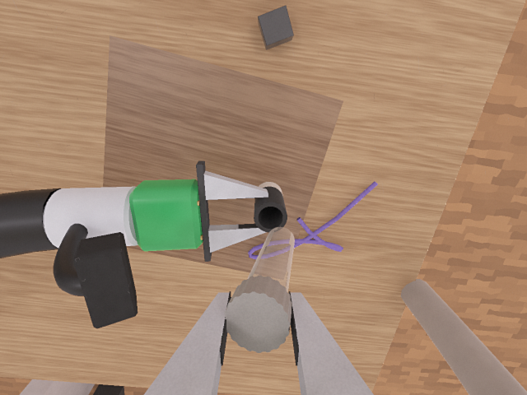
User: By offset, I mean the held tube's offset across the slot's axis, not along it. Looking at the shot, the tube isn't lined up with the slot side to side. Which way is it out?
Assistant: Right
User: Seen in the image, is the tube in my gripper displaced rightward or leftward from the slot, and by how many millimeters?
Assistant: Rightward, 6.6 mm
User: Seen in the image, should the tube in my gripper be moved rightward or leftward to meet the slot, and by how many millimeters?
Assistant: Leftward, 6.6 mm
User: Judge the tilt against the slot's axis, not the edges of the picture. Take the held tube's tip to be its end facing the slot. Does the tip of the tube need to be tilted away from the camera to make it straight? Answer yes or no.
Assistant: no
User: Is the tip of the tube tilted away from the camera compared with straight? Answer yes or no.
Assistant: yes
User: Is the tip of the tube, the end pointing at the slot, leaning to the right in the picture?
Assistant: Yes
